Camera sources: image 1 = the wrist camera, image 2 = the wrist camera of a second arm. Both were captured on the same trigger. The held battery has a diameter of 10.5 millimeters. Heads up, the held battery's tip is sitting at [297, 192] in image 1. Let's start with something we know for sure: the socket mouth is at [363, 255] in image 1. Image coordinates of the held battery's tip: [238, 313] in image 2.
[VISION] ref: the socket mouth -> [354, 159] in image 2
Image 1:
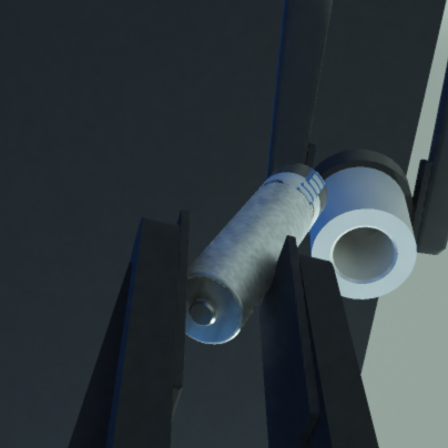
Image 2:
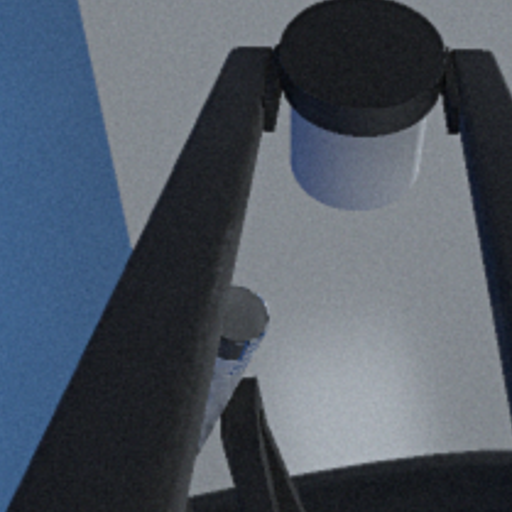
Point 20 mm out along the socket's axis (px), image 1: [372, 312]
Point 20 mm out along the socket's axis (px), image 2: [349, 233]
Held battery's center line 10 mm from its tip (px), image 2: [222, 345]
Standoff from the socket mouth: 16 mm
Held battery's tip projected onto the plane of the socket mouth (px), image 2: [233, 255]
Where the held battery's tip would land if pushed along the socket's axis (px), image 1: [296, 152]
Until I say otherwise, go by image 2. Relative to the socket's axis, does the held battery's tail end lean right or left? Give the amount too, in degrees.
Left, 18 degrees
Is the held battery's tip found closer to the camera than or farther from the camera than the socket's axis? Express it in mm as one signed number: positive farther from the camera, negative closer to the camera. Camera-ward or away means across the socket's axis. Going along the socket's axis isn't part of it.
-18
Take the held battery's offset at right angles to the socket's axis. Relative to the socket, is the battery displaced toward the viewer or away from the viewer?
Toward the viewer
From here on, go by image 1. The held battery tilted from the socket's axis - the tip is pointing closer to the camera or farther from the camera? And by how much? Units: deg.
Farther, 8 degrees
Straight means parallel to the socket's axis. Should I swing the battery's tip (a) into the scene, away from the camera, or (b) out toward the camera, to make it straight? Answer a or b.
b
